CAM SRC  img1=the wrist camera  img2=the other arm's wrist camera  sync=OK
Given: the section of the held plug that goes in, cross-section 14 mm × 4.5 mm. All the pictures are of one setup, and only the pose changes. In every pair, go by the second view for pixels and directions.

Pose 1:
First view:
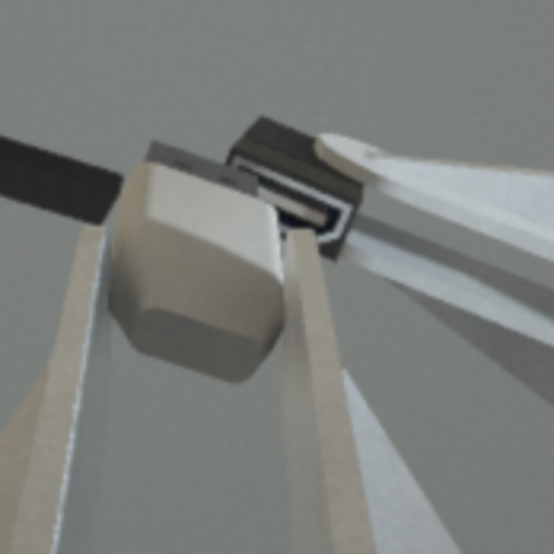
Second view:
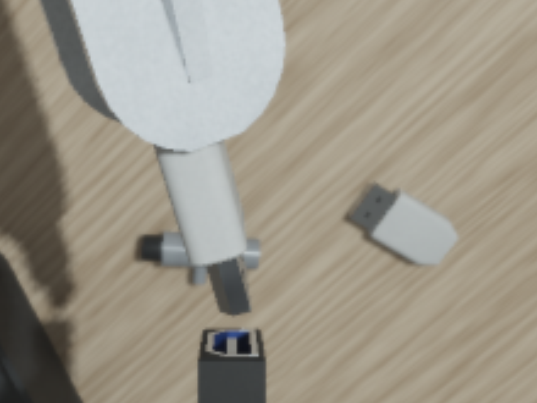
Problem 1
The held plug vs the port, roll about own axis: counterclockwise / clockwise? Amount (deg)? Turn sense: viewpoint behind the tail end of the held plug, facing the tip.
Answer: clockwise, 0.6°
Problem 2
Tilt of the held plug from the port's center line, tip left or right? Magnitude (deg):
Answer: right, 14.4°
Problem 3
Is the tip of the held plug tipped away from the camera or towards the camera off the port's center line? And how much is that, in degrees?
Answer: away, 15.8°
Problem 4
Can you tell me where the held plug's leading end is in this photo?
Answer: (234, 294)
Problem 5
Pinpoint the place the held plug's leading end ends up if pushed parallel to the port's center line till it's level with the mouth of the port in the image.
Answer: (234, 324)
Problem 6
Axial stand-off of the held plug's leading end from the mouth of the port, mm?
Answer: 4.5 mm

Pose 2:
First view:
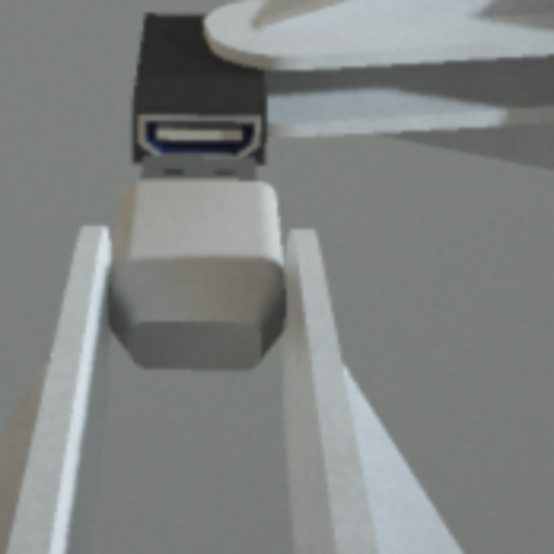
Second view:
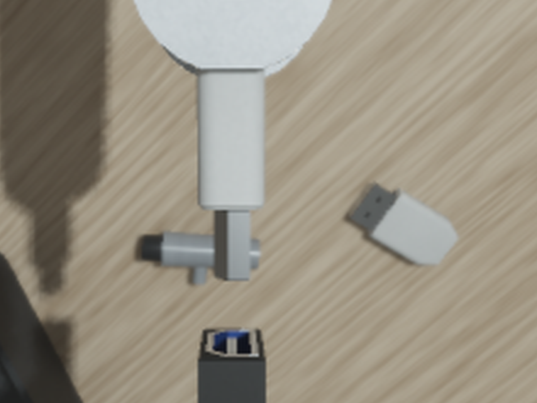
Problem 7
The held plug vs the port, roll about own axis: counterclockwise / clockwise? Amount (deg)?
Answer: 0.0°
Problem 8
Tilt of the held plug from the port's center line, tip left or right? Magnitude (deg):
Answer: 0.0°
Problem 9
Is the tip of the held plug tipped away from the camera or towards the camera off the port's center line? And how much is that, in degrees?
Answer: 0.0°
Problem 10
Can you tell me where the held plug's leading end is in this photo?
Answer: (231, 273)
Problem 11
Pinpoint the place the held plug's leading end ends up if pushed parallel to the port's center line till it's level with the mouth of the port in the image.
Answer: (231, 342)
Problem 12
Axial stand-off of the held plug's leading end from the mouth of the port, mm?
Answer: 9.3 mm
